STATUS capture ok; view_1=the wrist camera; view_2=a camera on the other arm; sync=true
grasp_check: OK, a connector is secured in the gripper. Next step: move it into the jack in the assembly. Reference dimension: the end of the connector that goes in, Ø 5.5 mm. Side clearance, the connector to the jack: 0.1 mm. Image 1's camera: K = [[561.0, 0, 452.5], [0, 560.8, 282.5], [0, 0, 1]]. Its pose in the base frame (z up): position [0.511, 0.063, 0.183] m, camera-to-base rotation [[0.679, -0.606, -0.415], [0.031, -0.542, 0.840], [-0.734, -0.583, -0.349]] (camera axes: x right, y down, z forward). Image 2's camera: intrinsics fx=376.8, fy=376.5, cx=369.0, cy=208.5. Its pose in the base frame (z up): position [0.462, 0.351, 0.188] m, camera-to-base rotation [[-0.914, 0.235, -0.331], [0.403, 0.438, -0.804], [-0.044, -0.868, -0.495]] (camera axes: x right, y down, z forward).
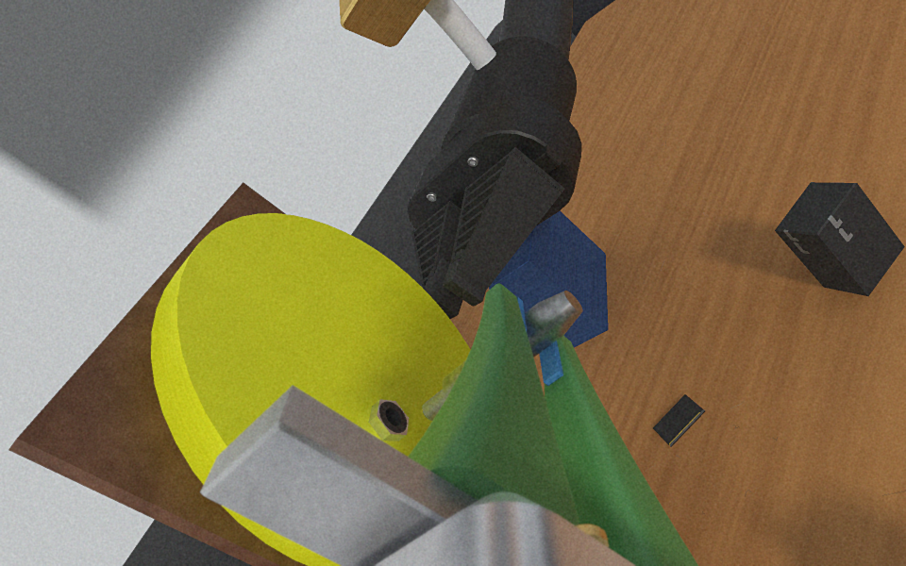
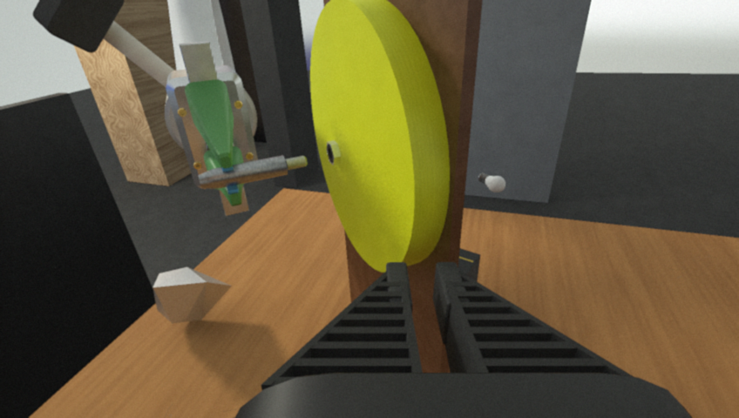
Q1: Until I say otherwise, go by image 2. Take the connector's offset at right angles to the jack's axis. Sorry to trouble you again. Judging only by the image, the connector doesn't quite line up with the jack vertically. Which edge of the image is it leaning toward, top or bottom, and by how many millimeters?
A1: Bottom, 1.2 mm
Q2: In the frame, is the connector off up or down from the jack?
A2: down
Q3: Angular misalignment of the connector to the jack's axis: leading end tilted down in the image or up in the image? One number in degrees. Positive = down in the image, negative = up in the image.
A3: 0.0
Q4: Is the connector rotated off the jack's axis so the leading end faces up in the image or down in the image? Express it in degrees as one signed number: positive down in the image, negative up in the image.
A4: 0.0
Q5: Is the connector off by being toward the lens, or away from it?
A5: Away from the lens, 5.5 mm.
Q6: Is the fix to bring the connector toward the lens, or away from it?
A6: Toward the lens, 5.5 mm.
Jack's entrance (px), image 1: x=393, y=417
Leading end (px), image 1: x=427, y=413
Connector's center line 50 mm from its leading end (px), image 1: x=569, y=304
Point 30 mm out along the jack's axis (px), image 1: x=466, y=358
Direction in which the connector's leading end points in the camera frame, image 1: [-0.68, 0.61, 0.42]
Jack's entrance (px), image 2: x=330, y=153
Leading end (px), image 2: x=306, y=160
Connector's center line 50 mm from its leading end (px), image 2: x=202, y=181
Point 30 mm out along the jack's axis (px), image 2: x=271, y=165
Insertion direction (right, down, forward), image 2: [0.91, -0.23, 0.33]
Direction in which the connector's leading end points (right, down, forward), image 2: [0.91, -0.23, 0.33]
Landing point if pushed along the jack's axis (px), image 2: x=327, y=156
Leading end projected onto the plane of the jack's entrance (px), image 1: x=399, y=435
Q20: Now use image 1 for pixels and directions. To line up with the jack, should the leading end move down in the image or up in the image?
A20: Up
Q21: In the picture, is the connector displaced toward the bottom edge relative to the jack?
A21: Yes
